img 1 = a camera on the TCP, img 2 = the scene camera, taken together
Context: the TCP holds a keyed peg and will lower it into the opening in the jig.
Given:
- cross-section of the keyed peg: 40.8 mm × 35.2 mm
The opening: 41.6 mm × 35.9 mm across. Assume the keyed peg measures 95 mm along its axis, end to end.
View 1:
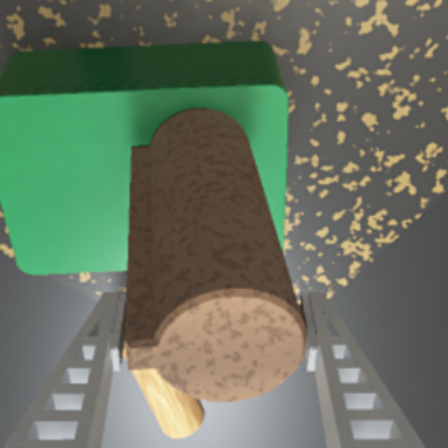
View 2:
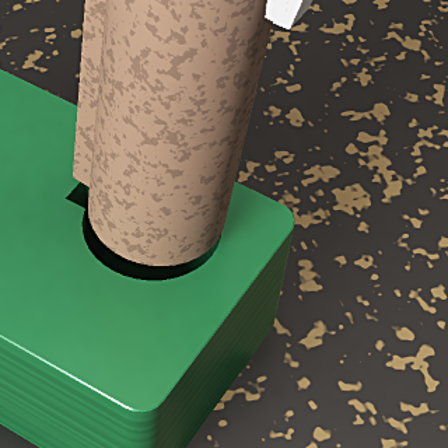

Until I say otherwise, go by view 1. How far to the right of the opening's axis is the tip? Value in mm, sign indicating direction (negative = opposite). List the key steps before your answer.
Tip at (199, 154), opening at (200, 155)
Gap along the axis ≈ 2.9 mm
Pushed straight in, it lands at (199, 150)
Its miss has a component of 0.3 px left
Scale that way ≈ 2.87 px/mm
Offset = 0.3 / 2.87 = 0.1 mm
=> -0.1
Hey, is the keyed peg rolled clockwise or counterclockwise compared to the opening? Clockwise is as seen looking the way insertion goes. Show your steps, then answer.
Across its tip, its midline runs from (143, 157) to (255, 152)
Matched to the opening, that would run from (144, 158) to (255, 150)
So it's rolled about 2° clockwise
=> Clockwise
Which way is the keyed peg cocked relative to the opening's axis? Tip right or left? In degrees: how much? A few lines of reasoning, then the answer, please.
Tip at (199, 154)
50 mm back along its center line: (212, 237)
If it were straight, that would be at (201, 238)
The difference has a component of 11.8 px right
At about 3.56 px/mm, that's 11.8 / 3.56 = 3.3 mm
Its back end leans asin(3.3 / 50) = 4° that way, so its tip points left
=> 4° left
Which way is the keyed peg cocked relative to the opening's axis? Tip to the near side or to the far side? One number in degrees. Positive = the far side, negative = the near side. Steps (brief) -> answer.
Tip at (199, 154)
50 mm back along its center line: (212, 237)
If it were straight, that would be at (201, 238)
The difference has a component of 0.5 px to the near side
At about 2.9 px/mm, that's 0.5 / 2.9 = 0.2 mm
Its back end leans asin(0.2 / 50) = 0° that way
=> 0
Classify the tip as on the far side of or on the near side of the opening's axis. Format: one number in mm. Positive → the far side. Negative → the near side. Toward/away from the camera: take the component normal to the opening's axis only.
-1.9
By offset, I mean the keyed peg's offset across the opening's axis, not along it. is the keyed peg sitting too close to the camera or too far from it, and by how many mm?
too close to the camera, 1.9 mm
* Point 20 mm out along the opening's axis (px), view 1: (200, 184)
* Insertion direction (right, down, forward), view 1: [-0.03, -0.57, 0.82]
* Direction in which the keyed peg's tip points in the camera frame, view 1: [-0.09, -0.57, 0.82]
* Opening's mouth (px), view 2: (151, 225)
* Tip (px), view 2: (156, 212)
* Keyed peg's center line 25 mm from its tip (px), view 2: (166, 148)
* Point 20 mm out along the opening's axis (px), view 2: (155, 172)
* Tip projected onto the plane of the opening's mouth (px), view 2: (155, 220)
